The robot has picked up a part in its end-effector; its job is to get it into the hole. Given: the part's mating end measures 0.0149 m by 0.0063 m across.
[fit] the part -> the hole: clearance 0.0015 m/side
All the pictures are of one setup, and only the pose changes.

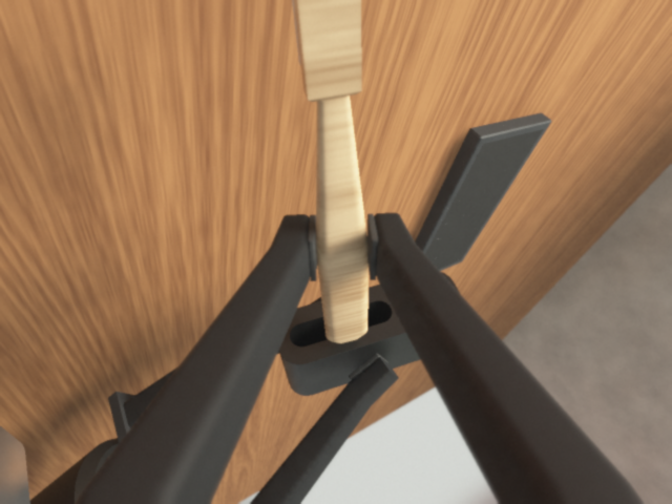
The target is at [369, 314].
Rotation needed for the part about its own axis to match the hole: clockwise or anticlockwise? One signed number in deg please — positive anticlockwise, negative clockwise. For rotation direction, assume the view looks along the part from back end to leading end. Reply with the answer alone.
3
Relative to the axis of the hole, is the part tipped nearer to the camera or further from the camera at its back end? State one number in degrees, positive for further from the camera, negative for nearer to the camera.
8
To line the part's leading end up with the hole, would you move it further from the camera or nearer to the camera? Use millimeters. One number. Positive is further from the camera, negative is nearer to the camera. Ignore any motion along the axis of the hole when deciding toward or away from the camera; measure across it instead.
11.5
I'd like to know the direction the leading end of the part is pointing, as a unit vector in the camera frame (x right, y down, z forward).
[0.05, 0.68, 0.73]

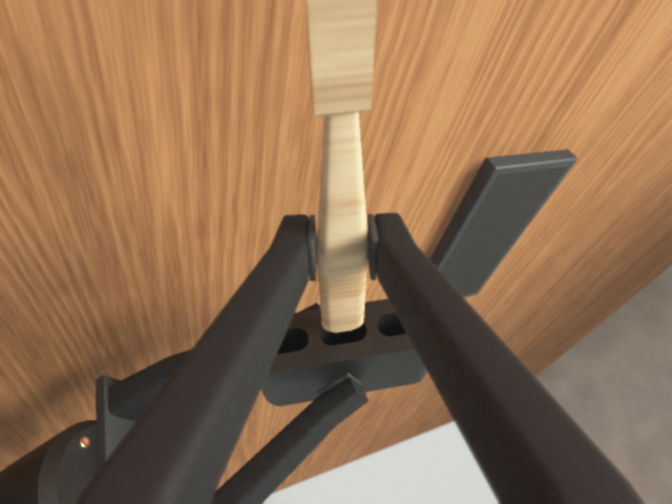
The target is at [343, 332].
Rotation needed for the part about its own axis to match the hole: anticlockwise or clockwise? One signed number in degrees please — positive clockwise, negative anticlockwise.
0
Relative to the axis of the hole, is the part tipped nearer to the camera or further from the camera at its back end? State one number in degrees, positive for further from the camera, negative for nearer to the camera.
0
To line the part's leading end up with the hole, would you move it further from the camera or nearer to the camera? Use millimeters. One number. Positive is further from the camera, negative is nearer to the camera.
0.1
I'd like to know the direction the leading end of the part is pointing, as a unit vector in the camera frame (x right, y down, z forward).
[0.02, 0.61, 0.79]

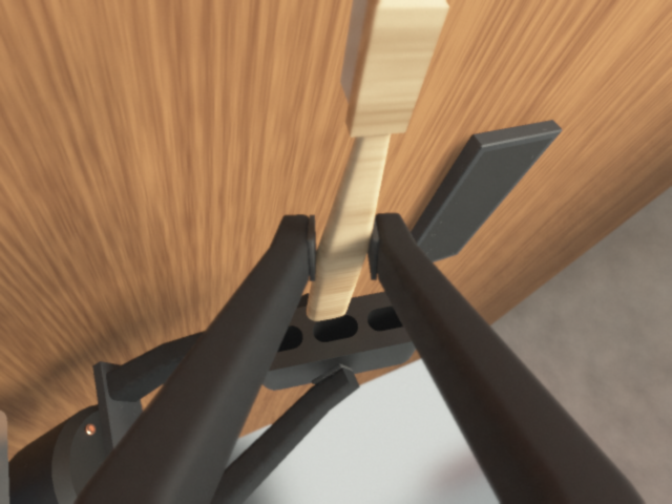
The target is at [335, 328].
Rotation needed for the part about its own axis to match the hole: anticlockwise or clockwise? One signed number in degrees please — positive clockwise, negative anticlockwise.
2
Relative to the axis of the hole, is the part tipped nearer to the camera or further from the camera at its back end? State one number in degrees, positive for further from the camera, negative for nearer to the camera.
3
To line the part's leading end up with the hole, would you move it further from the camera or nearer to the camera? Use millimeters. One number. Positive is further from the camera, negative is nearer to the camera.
-2.0
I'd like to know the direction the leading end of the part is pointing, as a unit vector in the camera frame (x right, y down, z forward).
[-0.12, 0.51, 0.85]

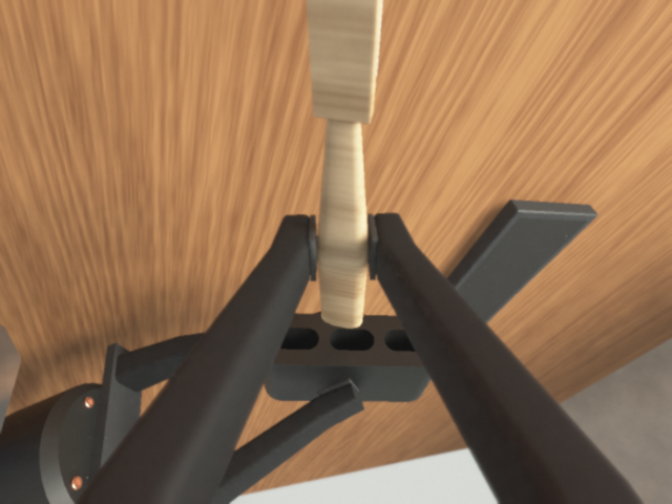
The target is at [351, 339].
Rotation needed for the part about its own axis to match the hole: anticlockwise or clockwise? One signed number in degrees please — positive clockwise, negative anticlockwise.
-14
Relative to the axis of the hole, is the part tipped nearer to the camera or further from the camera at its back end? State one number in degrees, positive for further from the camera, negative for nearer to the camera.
-5
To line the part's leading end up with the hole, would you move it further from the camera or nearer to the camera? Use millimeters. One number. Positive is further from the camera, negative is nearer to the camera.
1.1
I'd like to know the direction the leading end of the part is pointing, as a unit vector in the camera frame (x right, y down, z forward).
[0.01, 0.57, 0.82]

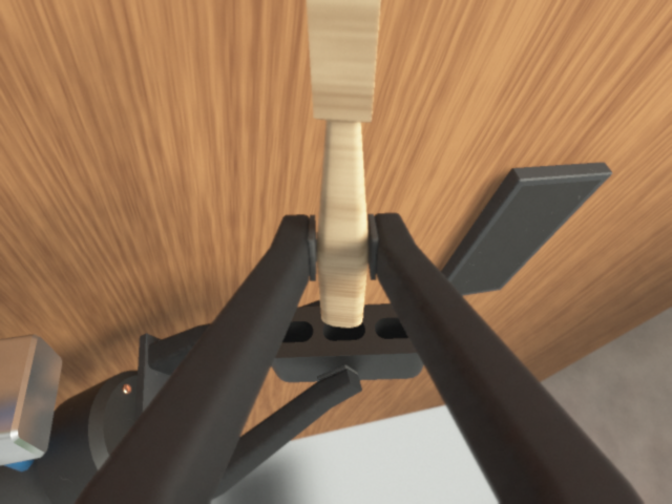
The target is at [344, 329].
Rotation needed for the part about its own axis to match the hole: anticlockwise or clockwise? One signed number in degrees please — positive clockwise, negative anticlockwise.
-7
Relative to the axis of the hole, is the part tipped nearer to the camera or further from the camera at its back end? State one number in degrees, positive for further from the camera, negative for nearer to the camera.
3
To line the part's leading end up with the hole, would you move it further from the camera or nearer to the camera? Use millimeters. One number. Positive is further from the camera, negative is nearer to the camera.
5.9
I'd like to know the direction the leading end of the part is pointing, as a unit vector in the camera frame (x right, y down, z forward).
[0.01, 0.57, 0.82]

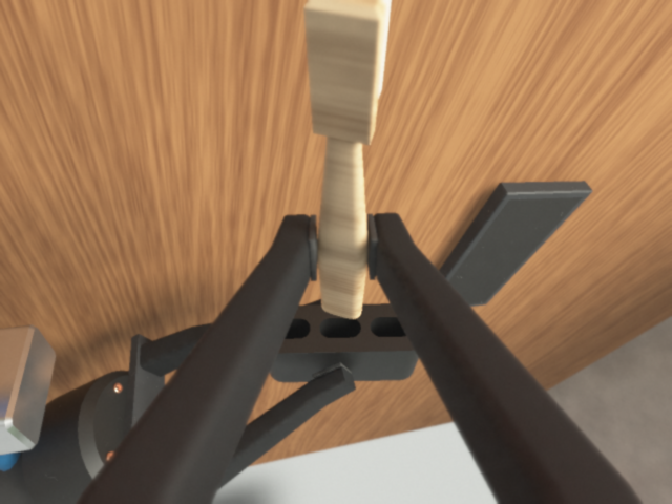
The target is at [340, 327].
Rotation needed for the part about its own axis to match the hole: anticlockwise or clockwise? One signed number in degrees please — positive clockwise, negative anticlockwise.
-17
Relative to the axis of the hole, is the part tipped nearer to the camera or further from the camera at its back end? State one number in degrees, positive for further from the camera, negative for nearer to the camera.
-6
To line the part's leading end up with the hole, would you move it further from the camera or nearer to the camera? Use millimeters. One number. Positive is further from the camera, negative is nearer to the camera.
5.7
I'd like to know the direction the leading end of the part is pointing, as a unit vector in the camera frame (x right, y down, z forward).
[0.01, 0.49, 0.87]

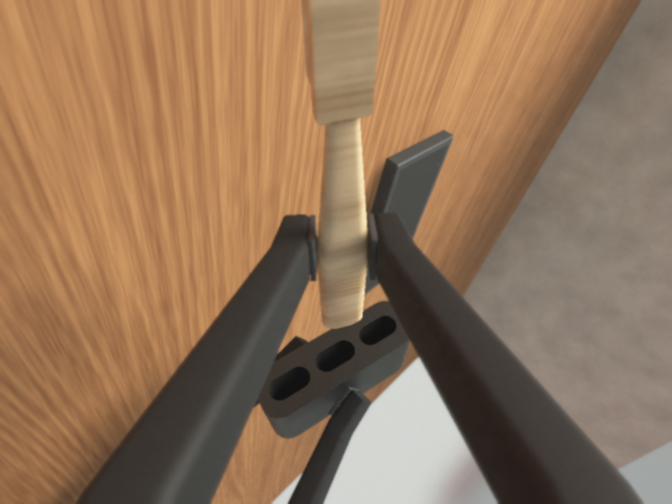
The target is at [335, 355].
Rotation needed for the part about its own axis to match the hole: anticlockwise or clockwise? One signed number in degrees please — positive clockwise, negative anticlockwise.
-17
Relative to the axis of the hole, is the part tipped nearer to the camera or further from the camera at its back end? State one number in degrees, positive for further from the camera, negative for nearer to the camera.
0
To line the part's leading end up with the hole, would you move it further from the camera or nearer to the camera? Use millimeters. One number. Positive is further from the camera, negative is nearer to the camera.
-1.6
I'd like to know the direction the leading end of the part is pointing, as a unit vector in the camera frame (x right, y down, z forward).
[0.01, 0.57, 0.82]
